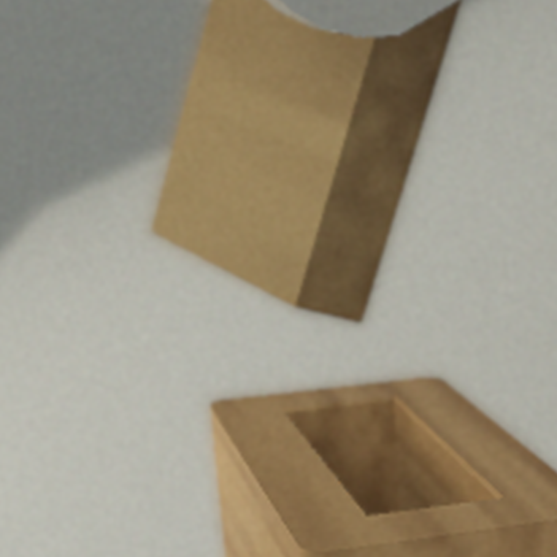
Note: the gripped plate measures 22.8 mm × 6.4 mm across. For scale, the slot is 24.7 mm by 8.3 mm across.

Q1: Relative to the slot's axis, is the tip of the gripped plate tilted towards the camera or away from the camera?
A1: Towards

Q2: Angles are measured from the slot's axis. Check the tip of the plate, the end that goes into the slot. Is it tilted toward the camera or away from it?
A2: Toward the camera

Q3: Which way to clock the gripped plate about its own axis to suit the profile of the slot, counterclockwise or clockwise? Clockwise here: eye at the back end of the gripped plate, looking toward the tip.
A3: Clockwise

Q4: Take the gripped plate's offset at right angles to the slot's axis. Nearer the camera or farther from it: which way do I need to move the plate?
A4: Nearer the camera.

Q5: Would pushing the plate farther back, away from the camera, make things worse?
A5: Yes

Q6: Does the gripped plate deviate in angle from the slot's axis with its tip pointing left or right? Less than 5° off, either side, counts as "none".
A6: Left

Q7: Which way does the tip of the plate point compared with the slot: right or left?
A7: Left

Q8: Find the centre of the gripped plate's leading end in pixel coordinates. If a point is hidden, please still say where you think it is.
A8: (250, 277)

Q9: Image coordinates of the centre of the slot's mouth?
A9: (382, 449)

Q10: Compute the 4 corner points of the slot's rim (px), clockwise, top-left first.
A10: (285, 409), (393, 397), (499, 496), (369, 514)

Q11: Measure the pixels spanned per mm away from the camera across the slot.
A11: 4.4

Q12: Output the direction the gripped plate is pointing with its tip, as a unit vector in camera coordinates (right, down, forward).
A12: [-0.32, 0.90, 0.29]

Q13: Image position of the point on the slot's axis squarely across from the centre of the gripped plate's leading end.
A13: (376, 339)

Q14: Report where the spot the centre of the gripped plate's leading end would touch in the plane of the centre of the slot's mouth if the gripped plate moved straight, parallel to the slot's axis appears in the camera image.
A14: (258, 371)
